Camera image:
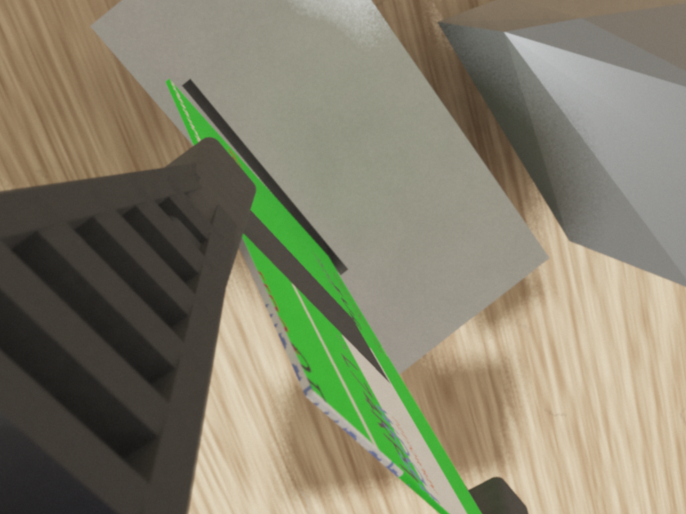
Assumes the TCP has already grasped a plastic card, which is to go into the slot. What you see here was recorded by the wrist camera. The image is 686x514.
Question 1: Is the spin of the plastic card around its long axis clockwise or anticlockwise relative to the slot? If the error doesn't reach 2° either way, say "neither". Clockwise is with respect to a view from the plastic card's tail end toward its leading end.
neither

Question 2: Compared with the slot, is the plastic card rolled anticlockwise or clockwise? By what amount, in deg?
0°

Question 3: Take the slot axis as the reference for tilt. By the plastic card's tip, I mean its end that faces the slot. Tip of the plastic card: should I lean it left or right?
Right.

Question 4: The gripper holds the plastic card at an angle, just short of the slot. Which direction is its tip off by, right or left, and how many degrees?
Left, 9 degrees

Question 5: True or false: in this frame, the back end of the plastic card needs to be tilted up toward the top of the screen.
True

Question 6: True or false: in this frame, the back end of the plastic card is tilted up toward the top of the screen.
False

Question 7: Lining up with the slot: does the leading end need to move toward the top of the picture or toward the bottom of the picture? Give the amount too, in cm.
down, 0.45 cm

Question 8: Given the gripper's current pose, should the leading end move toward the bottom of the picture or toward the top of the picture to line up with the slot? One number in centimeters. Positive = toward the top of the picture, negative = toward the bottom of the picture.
-0.45

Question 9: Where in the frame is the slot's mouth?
(269, 182)

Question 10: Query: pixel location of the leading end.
(255, 177)

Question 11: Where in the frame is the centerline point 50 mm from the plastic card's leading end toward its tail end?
(335, 324)

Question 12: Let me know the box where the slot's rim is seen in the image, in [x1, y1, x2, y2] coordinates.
[181, 78, 348, 275]

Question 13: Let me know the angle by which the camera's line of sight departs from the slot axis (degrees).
14°

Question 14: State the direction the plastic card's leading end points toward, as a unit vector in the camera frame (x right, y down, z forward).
[-0.35, -0.53, 0.77]

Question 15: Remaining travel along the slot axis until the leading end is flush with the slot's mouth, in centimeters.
Unclear when looking along the axis: probably 0.90 to 2.80 cm. A side view would help.

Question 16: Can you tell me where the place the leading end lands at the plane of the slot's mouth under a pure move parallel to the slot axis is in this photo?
(250, 163)

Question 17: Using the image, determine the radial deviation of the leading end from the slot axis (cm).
0.61 cm
